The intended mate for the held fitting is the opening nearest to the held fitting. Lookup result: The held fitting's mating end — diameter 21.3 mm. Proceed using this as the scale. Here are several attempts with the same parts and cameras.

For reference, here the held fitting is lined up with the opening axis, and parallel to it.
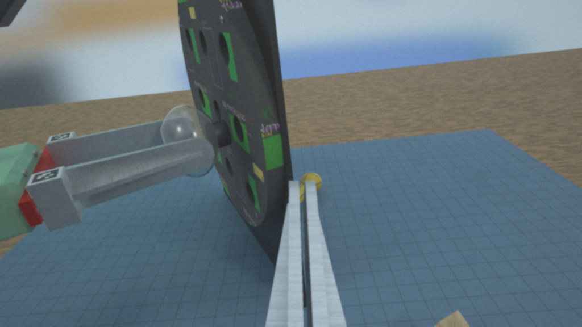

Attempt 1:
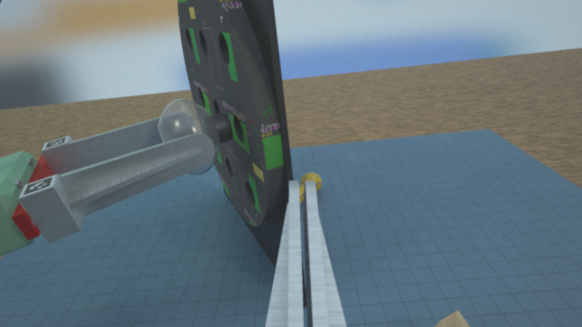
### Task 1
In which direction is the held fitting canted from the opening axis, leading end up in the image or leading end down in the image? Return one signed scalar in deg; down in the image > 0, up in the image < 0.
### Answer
-2
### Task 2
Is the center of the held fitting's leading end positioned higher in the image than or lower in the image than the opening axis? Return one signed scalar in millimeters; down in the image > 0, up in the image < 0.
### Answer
-4.2
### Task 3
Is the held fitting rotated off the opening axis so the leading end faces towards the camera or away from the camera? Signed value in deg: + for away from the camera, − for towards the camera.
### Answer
-1
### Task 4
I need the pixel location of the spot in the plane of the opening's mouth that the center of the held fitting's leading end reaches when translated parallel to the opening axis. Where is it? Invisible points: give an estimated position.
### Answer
[241, 122]
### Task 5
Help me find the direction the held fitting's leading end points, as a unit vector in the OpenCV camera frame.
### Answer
[0.88, -0.32, 0.35]
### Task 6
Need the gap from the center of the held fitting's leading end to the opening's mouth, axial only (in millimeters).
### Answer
10.5 mm

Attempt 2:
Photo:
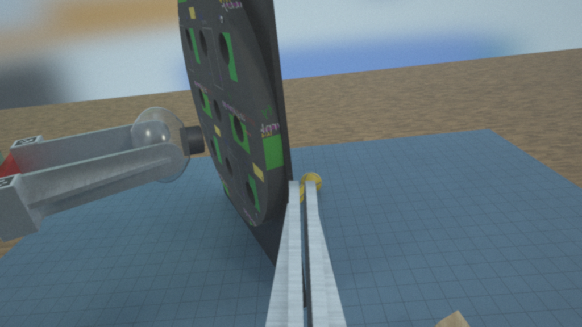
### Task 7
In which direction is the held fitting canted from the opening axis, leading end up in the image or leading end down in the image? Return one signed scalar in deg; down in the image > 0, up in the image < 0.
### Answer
6
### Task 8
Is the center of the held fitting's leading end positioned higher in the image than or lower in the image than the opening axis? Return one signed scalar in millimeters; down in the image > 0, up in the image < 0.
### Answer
0.2
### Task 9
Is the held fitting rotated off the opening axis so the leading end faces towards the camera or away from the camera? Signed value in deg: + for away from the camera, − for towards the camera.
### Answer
-1
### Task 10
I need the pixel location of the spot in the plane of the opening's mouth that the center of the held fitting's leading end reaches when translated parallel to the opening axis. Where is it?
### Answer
[239, 129]
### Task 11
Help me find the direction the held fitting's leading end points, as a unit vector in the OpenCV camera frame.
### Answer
[0.92, -0.18, 0.35]
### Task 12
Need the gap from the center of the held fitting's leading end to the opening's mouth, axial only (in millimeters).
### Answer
30.2 mm

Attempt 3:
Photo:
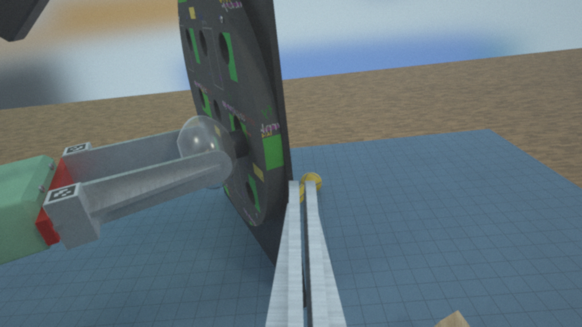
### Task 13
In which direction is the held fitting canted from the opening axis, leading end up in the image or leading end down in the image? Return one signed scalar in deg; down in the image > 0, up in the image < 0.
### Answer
0
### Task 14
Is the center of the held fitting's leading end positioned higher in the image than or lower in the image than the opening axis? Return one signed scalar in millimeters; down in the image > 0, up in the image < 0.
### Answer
11.1
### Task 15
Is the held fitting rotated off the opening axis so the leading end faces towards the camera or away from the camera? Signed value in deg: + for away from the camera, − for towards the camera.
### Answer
-2
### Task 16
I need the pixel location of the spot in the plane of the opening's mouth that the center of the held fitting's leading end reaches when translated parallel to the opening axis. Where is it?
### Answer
[246, 141]
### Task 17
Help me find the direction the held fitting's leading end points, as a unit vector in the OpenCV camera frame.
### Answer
[0.90, -0.29, 0.34]
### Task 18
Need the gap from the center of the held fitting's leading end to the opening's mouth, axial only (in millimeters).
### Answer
1.5 mm
